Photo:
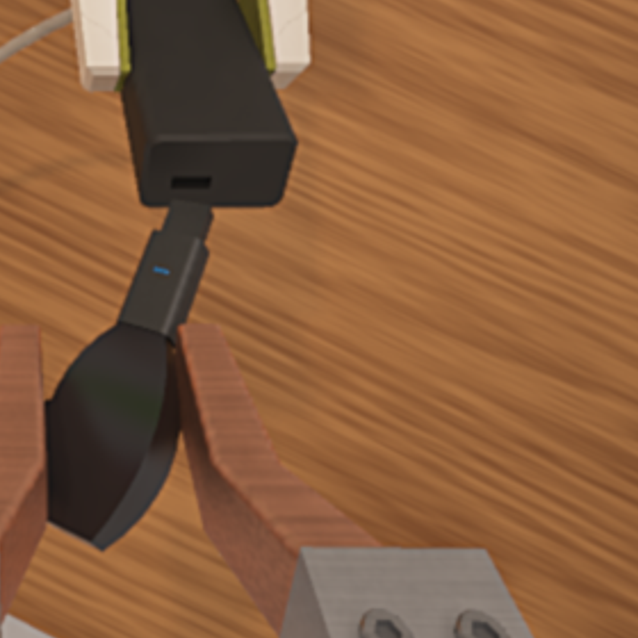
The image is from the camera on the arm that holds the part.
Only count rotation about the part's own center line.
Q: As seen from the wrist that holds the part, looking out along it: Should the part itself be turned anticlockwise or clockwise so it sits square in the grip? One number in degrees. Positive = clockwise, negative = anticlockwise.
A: 27
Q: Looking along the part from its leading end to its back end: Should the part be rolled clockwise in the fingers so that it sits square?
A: No
